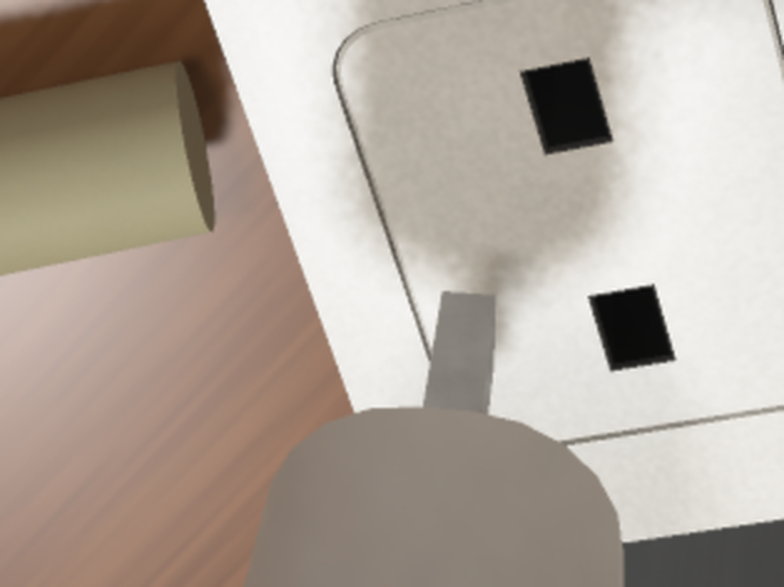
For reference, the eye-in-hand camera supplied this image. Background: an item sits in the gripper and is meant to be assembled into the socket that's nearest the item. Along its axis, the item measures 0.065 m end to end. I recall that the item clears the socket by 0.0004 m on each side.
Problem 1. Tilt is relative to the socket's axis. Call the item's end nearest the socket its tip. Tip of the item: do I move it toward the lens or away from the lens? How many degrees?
Toward the lens, 3°
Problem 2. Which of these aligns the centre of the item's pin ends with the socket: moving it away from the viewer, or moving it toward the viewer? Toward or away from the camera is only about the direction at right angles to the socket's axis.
toward
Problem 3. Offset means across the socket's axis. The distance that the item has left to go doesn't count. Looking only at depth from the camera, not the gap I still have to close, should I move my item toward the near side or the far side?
Toward the near side.
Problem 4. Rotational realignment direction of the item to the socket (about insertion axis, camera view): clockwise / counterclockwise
counterclockwise
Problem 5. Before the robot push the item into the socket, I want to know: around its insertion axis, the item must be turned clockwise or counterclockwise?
Counterclockwise
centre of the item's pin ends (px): (465, 446)
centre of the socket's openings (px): (600, 220)
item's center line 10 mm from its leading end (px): (454, 536)
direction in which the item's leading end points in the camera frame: [0.14, -0.36, 0.92]
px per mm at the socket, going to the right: 12.4
